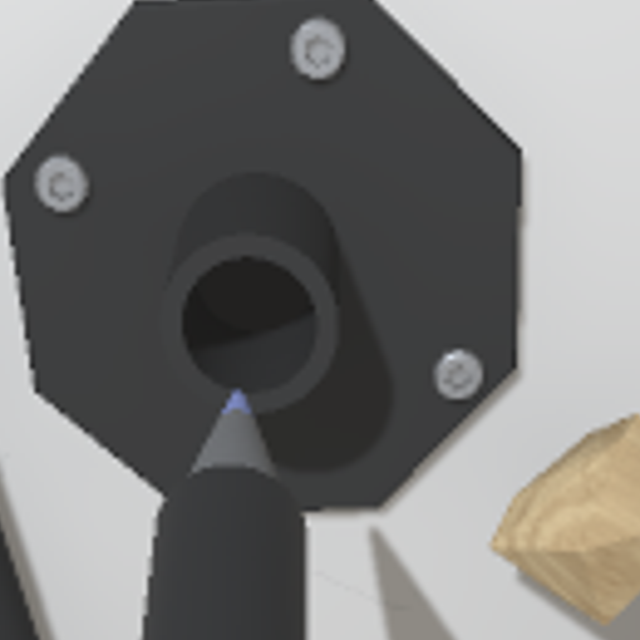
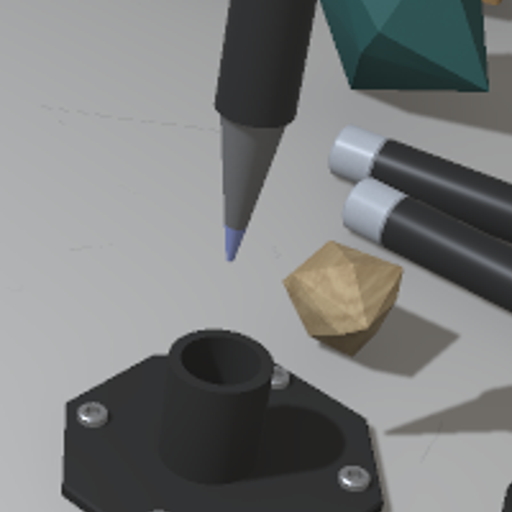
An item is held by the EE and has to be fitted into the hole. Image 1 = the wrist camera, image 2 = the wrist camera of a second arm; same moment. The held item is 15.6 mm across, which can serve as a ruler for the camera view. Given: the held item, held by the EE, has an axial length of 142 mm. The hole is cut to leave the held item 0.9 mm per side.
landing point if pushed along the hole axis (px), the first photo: (248, 318)
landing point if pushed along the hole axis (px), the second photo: (216, 360)
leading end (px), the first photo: (238, 397)
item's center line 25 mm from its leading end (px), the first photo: (232, 498)
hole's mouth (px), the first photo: (249, 326)
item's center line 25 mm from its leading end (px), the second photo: (248, 148)
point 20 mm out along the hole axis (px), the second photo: (232, 281)
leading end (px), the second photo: (230, 259)

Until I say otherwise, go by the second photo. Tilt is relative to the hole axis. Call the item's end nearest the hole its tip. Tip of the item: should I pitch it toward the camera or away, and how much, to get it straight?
Away, 2°

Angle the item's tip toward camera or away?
away
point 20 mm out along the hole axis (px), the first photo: (241, 388)
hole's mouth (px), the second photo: (221, 360)

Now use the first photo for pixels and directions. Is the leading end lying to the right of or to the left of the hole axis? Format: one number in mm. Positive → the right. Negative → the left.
-0.2
